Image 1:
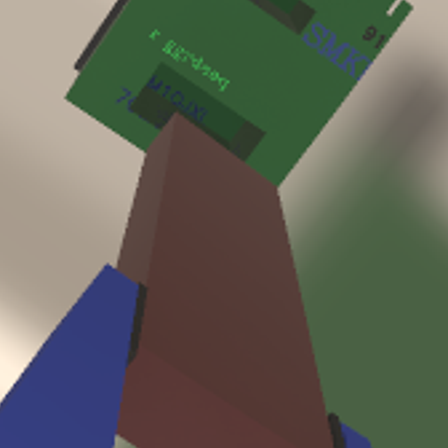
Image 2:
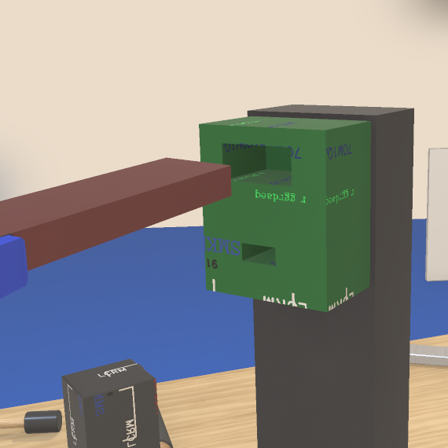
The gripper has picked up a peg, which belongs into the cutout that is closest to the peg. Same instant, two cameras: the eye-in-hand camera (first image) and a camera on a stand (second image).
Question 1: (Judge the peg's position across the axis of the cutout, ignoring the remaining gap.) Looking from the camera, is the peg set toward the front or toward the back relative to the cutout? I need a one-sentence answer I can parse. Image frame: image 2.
It is set toward the back.

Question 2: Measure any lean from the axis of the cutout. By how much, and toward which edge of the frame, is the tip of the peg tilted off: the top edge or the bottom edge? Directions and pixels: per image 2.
2° toward the top edge

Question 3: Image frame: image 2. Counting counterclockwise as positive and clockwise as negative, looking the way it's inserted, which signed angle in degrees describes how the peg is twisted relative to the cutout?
-2°

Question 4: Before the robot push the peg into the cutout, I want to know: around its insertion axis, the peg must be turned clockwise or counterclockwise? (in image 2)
Counterclockwise
